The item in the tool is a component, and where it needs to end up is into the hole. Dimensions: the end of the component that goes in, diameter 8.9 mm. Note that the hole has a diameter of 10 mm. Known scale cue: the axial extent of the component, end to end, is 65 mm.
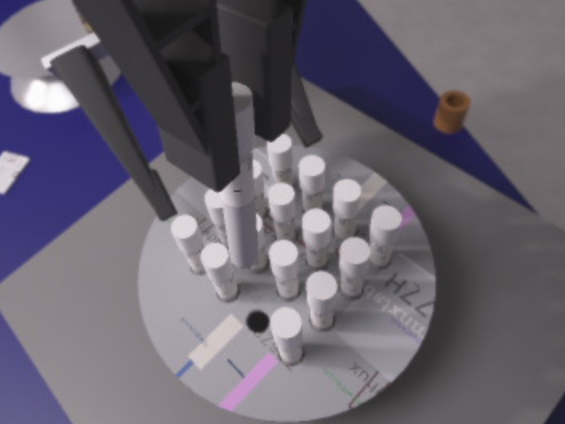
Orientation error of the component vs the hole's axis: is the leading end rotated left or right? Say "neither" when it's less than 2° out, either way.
Left
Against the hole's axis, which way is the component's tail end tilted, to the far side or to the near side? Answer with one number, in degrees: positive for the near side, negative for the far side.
-4
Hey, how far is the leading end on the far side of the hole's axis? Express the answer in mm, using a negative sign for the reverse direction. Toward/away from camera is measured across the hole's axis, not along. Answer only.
-4.9
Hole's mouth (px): (258, 320)
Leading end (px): (244, 256)
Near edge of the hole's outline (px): (261, 332)
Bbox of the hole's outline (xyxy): [246, 309, 270, 332]
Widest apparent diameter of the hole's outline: 24 px
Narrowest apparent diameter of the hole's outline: 23 px
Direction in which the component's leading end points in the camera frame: [0.10, 0.67, 0.74]
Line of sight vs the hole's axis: 20°
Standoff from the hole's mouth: 70.0 mm
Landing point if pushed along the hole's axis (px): (265, 330)
